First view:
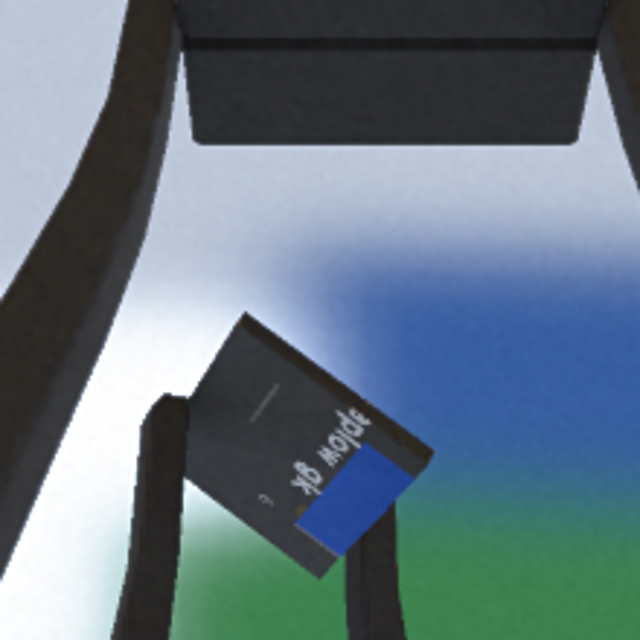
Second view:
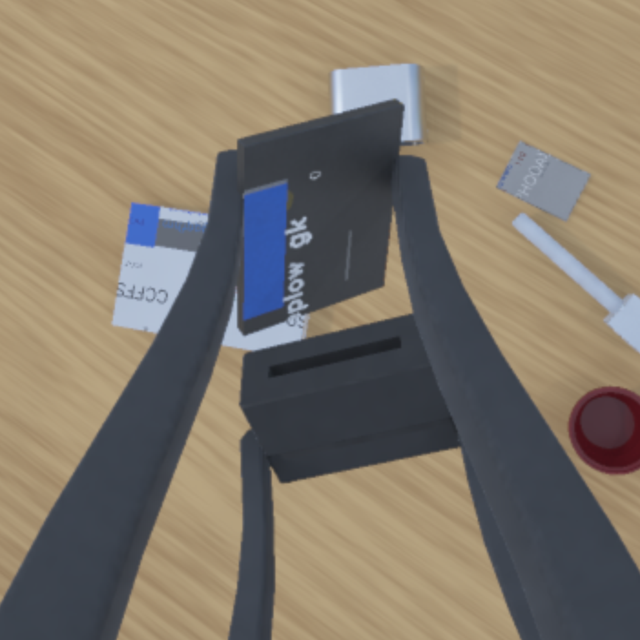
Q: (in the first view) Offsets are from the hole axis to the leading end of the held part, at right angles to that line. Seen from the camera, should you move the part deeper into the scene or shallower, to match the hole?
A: Deeper

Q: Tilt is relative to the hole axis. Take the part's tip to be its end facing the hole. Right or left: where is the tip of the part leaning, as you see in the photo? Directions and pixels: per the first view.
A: right

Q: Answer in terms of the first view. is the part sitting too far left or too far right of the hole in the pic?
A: too far left

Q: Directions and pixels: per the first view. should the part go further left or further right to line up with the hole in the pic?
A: further right
